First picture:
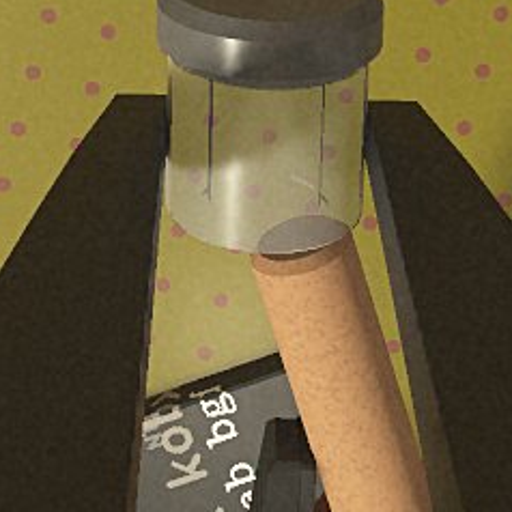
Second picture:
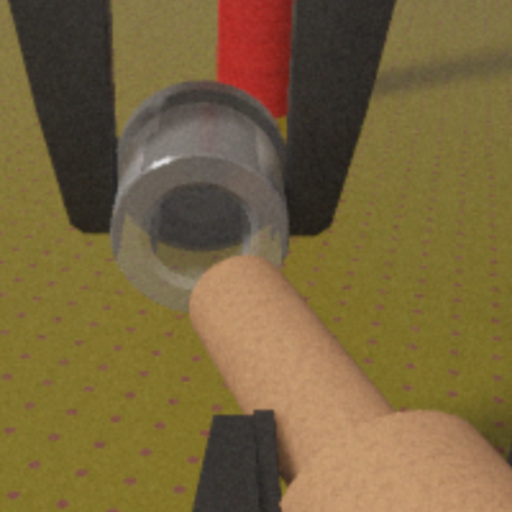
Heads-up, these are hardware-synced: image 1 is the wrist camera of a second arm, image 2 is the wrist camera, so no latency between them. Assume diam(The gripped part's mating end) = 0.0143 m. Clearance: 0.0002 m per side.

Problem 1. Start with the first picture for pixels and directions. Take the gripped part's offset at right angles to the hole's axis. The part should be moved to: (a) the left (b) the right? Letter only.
a

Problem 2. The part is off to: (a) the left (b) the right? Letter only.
b

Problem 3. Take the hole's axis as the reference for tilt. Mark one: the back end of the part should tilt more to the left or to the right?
left

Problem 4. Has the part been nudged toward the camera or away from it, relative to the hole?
Away from it
